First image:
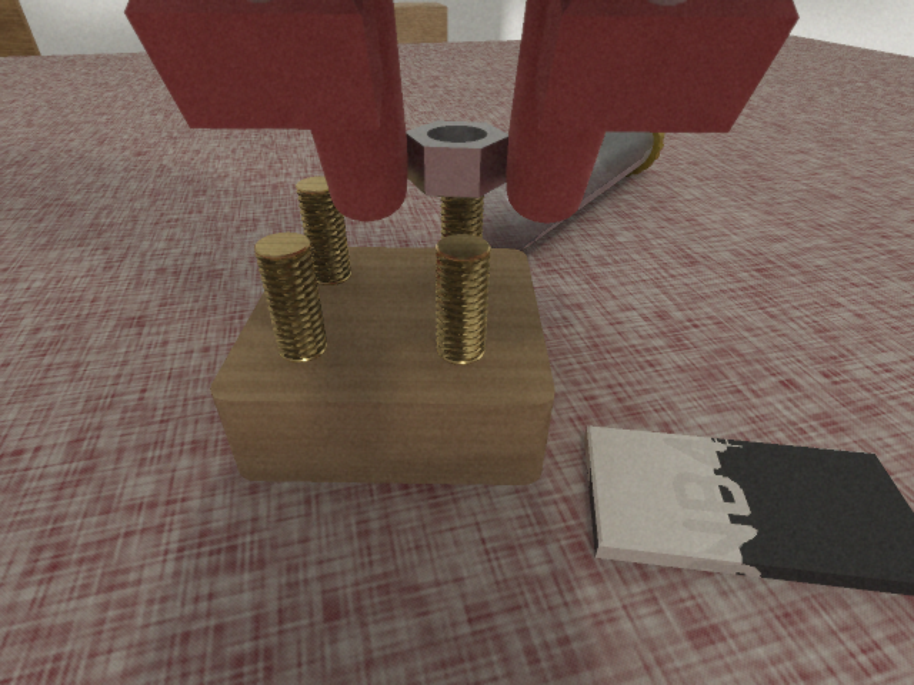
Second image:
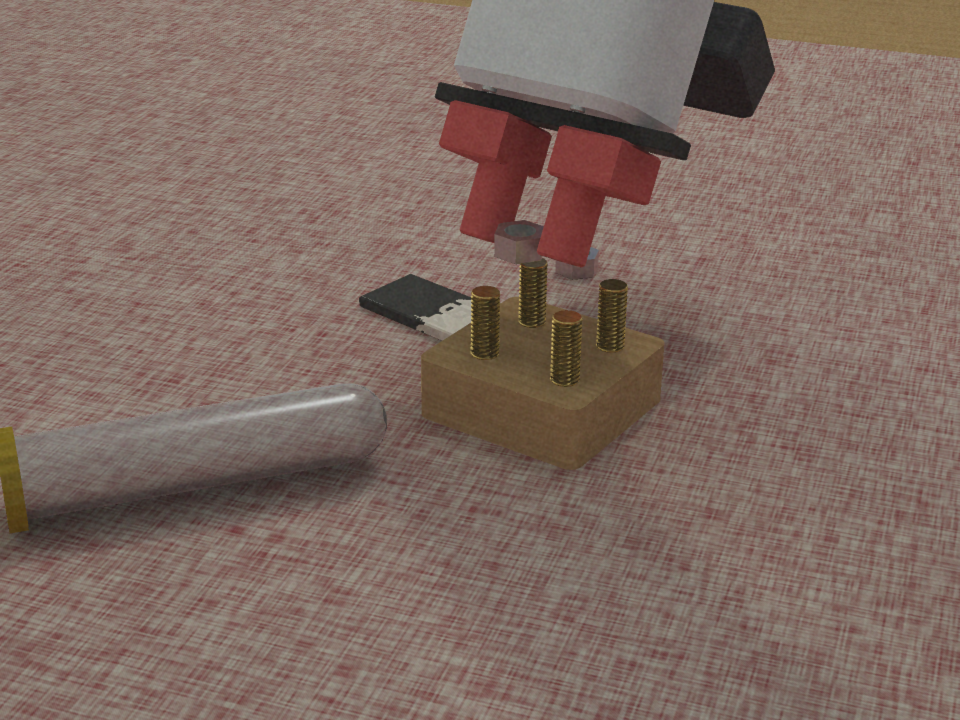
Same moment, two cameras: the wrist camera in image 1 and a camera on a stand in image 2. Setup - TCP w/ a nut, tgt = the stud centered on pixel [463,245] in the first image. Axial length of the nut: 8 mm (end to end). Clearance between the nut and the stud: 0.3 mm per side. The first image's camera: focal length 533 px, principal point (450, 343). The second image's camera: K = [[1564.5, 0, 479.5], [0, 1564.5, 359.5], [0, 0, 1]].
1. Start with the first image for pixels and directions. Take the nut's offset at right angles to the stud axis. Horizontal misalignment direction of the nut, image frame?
left
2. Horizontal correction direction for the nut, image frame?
right
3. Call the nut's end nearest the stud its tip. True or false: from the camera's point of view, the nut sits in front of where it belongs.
False
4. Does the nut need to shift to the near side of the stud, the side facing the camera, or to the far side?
near
